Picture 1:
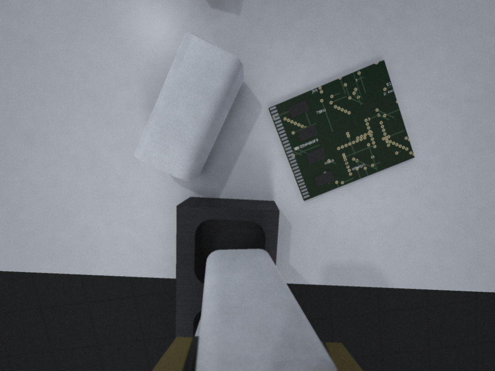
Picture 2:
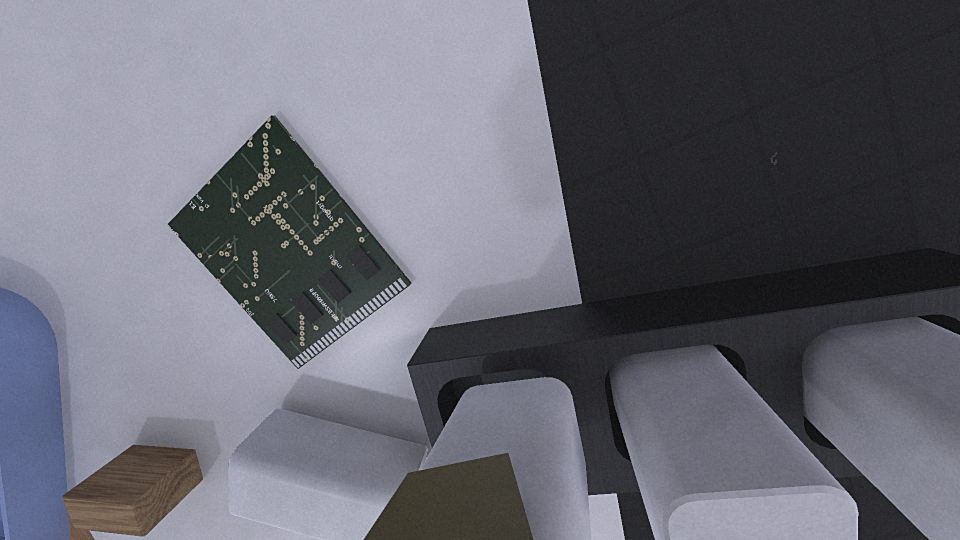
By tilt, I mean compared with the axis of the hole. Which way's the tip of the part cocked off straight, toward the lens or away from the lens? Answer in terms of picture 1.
Away
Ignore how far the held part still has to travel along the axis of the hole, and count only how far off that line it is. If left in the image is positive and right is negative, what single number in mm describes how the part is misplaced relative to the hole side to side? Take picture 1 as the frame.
-6.1 mm
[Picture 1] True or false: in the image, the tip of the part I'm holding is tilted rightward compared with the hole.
False
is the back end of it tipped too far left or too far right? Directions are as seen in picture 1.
right
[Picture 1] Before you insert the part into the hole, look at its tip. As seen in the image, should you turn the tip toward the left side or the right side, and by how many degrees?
The right side, 8 degrees
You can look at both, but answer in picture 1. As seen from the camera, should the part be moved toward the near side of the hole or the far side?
near
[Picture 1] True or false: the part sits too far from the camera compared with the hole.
True
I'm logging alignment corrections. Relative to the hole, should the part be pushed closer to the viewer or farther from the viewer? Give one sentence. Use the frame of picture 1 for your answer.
It should be pushed closer to the viewer.
